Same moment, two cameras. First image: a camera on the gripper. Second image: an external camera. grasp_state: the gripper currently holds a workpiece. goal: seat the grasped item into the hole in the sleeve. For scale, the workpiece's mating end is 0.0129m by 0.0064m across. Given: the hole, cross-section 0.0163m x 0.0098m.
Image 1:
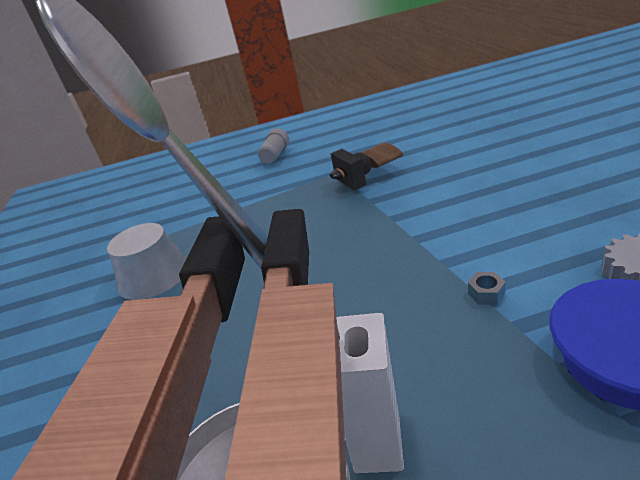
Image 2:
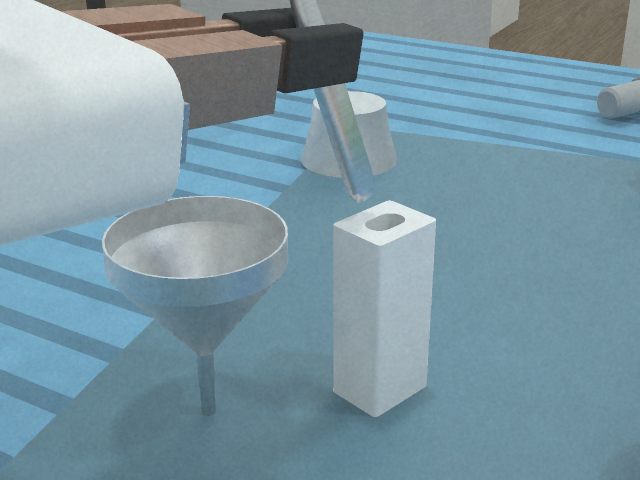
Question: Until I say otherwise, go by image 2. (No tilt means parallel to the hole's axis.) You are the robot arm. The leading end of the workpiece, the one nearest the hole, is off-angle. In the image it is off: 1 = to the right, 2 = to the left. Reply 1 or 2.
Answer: 1
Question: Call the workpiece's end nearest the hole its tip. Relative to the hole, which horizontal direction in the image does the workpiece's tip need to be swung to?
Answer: Left
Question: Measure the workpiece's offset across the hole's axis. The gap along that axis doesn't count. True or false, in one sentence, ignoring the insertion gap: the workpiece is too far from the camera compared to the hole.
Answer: True, it is too far from the camera.
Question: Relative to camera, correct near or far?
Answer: Near
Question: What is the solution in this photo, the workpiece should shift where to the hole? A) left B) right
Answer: B
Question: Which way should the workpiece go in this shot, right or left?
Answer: It should go right.
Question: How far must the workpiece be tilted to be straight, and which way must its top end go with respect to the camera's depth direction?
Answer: 6 degrees, top end toward the camera
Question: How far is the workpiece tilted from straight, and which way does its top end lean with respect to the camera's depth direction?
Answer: 6 degrees, top end away from the camera
